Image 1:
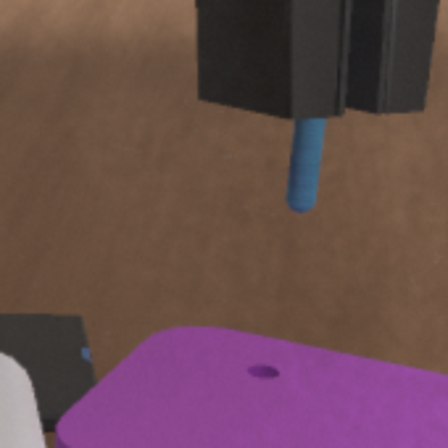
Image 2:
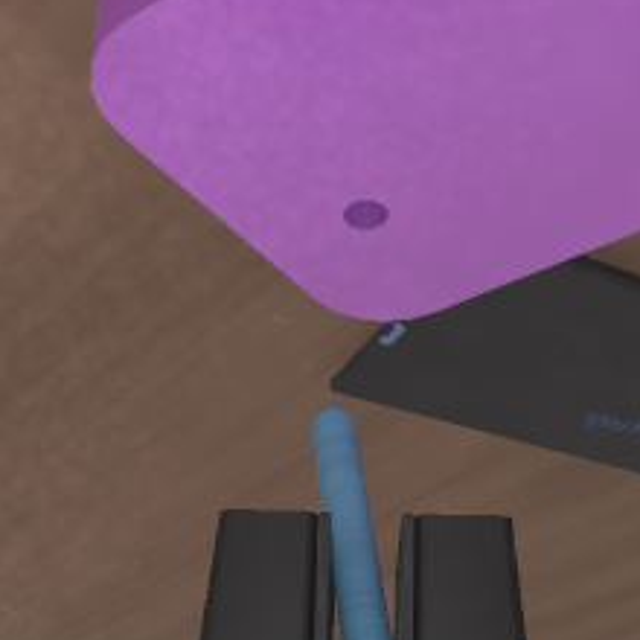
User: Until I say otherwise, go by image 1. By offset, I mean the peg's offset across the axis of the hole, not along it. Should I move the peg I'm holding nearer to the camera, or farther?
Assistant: I should move it nearer.
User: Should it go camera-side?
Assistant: Yes.
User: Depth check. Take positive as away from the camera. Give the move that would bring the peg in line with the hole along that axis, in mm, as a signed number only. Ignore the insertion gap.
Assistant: -3
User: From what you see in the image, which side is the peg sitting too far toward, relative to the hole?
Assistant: The right
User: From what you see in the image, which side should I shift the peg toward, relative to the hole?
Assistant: The left
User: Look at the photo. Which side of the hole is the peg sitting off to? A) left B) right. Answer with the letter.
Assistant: B
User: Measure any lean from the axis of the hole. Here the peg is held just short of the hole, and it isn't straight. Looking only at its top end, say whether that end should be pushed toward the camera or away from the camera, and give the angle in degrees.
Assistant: Away from the camera, 10°
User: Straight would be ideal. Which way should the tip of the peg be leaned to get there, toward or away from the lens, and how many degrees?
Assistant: Toward the lens, 10°
